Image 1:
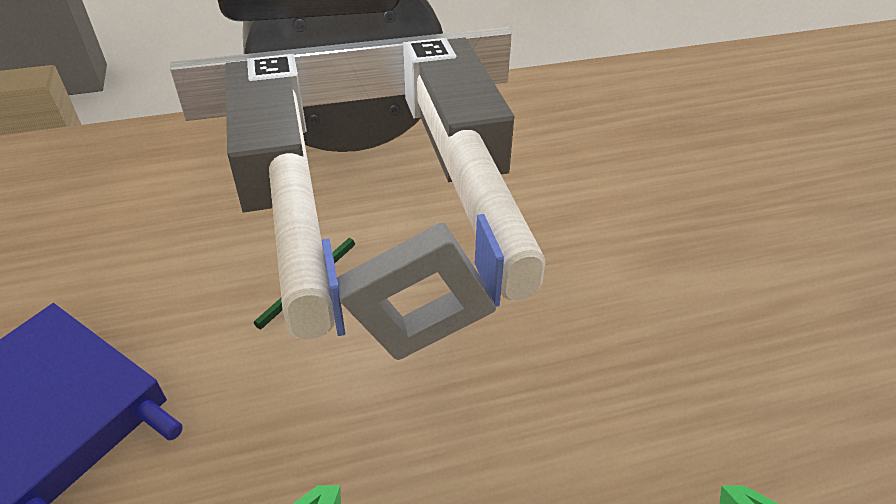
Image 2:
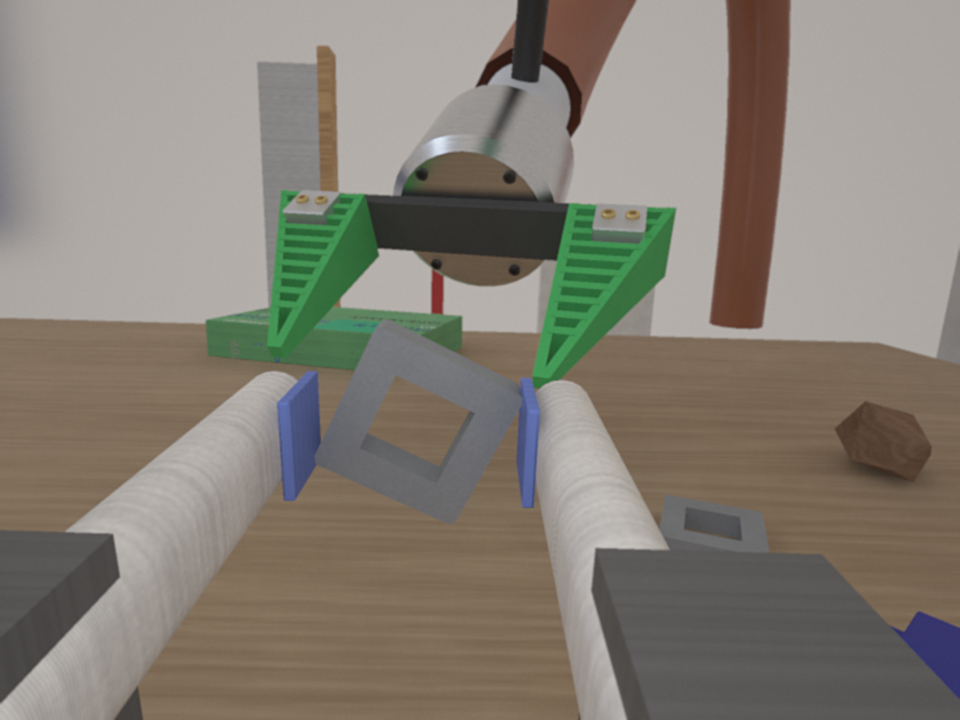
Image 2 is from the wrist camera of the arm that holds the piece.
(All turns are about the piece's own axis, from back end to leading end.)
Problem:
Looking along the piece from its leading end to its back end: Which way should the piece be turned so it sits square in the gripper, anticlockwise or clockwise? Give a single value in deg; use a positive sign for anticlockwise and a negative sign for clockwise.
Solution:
-25
